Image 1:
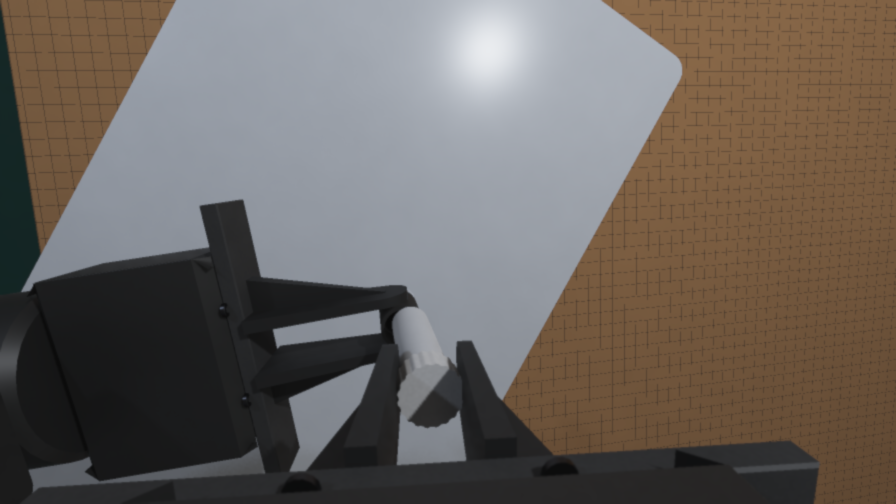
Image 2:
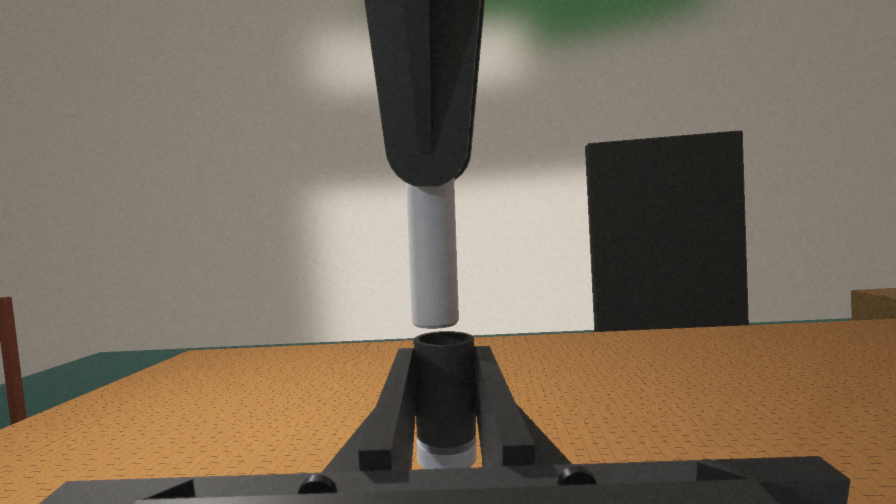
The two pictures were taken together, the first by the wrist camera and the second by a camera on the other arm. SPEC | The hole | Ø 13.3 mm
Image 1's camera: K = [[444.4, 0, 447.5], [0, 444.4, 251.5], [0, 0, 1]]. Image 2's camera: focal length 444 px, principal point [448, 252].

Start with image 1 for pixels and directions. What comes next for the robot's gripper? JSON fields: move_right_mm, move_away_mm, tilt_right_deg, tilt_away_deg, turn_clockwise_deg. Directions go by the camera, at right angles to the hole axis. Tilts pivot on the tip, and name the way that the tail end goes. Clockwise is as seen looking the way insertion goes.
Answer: {"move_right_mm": -2.9, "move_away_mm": 1.9, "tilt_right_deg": 0, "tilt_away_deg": 1, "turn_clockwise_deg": 0}
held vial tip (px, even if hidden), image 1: [410, 323]
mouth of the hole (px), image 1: [402, 327]
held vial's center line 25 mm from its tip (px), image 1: [417, 348]
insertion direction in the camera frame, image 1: [-0.17, -0.16, 0.97]
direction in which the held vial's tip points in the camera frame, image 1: [-0.17, -0.15, 0.97]
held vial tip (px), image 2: [435, 323]
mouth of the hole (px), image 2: [443, 338]
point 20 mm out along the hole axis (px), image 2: [441, 262]
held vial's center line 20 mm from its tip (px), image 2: [432, 249]
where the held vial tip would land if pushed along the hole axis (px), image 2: [435, 335]
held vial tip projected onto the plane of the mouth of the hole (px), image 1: [409, 320]

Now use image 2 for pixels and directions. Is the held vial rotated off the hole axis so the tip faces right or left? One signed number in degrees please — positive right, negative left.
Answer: 1

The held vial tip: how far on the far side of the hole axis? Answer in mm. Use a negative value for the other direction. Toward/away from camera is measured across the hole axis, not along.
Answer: 3

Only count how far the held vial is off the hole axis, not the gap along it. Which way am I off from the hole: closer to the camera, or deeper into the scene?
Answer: Deeper into the scene.
